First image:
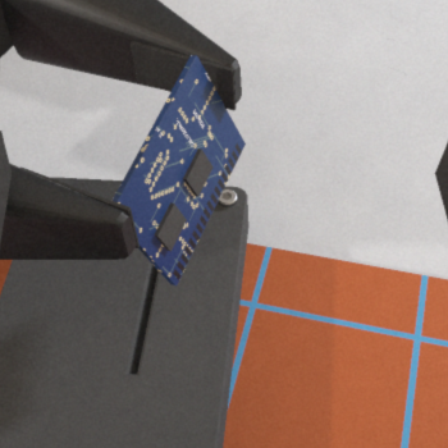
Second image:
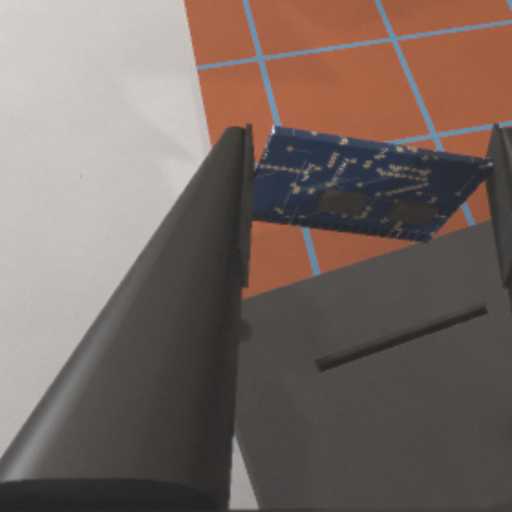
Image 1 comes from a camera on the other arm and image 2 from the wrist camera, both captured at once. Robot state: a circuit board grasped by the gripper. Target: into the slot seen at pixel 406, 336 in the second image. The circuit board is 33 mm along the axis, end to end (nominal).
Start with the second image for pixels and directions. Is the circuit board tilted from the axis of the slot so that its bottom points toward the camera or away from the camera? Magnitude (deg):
Away, 9.6°
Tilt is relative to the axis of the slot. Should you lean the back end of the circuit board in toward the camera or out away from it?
away
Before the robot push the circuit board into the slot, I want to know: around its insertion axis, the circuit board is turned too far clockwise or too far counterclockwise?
Too far clockwise
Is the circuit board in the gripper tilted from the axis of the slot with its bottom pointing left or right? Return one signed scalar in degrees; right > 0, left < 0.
-15.6
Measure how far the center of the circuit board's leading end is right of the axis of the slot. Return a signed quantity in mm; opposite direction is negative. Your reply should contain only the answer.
-17
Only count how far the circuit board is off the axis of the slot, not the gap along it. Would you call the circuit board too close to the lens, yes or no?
No
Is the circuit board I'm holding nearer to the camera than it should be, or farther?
It's farther than it should be.
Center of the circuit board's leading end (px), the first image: (209, 212)
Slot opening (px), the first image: (147, 301)
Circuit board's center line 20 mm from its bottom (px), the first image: (177, 165)
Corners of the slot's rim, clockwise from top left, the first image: (156, 239), (164, 239), (136, 373), (128, 372)
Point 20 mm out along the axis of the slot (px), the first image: (137, 253)
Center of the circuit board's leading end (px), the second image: (335, 228)
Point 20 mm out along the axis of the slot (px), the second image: (414, 286)
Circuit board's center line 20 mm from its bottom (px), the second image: (364, 182)
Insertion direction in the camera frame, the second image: [-0.01, 0.64, 0.77]
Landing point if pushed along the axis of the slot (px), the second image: (333, 292)
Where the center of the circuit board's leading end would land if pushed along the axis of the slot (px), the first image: (215, 271)
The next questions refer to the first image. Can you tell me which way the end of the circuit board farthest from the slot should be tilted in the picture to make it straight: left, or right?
Right
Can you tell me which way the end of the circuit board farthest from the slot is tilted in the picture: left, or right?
Left
